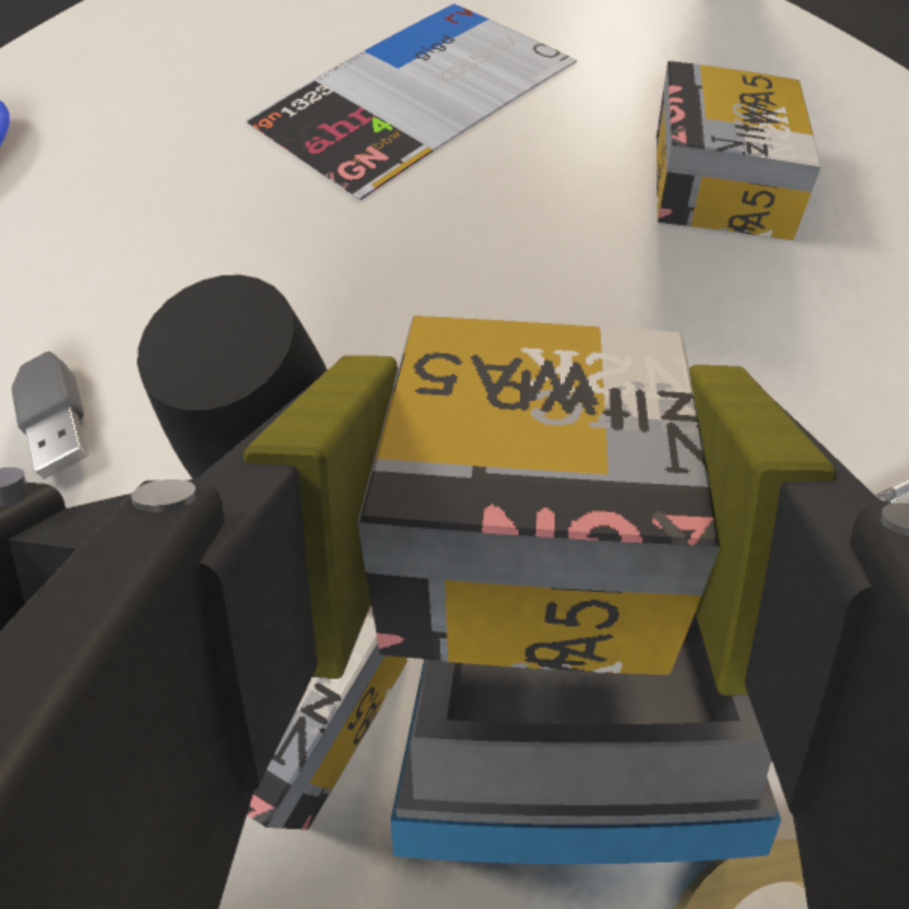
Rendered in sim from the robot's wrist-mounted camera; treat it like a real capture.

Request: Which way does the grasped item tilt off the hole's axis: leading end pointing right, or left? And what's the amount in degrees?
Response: 3 deg left
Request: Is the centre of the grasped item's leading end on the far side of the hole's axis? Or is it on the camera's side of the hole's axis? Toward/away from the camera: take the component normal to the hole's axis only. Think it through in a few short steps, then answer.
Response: Leading end at [531, 556], hole at [587, 641]
Gap along the axis ≈ 14.3 mm
Pushed straight in, it lands at [528, 644]
Its miss has a component of 6.8 px towards the camera
Scale that way ≈ 3.94 px/mm
Offset = 6.8 / 3.94 = 1.7 mm
=> camera's side
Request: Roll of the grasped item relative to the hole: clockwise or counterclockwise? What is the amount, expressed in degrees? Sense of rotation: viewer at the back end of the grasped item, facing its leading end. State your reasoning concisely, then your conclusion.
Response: Across its leading end, its midline runs from [405, 546] to [656, 563]
Matched to the hole, that would run from [405, 549] to [656, 561]
So it's rolled about 2° clockwise
=> 2 deg clockwise
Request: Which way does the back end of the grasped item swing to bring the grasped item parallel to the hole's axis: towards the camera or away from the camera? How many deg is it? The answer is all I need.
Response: 23 deg away
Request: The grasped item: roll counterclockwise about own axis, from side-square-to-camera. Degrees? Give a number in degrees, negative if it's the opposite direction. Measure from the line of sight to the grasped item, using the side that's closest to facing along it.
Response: 2
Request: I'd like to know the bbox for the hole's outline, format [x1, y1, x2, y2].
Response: [446, 575, 740, 720]
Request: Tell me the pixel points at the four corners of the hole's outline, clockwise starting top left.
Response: [467, 575], [689, 578], [740, 720], [446, 720]
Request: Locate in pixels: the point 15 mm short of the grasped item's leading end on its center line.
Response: [539, 479]
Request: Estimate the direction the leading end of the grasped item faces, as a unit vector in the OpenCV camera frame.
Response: [0.00, 0.75, 0.66]
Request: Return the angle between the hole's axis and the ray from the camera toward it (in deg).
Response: 56
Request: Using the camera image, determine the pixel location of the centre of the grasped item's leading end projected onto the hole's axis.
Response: [594, 553]
